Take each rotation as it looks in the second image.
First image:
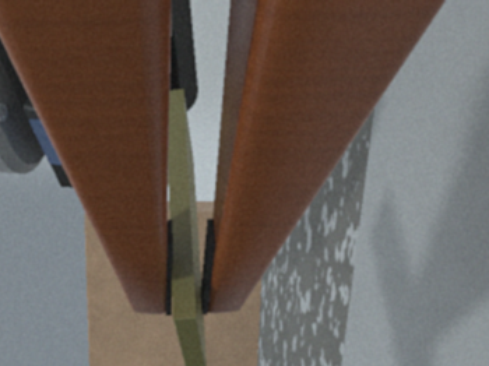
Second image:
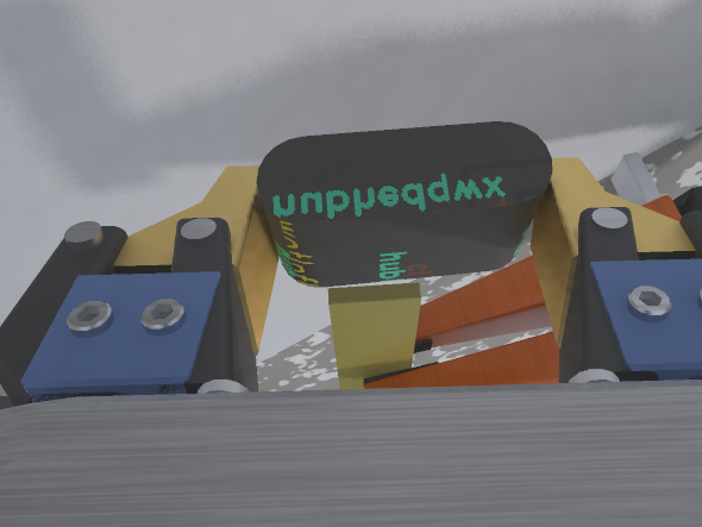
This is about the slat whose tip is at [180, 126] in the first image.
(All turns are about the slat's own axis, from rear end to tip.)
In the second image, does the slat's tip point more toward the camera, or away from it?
toward
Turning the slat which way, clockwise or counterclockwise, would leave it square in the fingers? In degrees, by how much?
counterclockwise, 9 deg
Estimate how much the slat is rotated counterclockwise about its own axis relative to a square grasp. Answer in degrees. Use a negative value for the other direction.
-9
